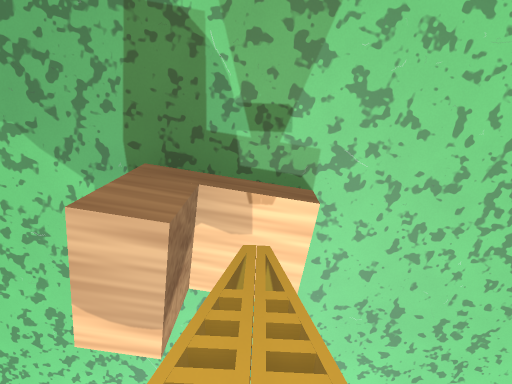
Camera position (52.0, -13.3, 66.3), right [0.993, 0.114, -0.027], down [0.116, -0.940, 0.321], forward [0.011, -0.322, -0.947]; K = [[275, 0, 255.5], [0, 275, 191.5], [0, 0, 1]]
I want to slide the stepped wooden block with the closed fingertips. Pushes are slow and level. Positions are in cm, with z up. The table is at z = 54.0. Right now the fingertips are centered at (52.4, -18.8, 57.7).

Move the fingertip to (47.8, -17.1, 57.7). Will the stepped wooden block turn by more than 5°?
Yes.

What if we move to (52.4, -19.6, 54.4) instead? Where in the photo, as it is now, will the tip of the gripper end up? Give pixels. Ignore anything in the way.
(255, 237)

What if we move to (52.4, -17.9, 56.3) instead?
(259, 222)

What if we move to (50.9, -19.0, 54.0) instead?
(227, 219)
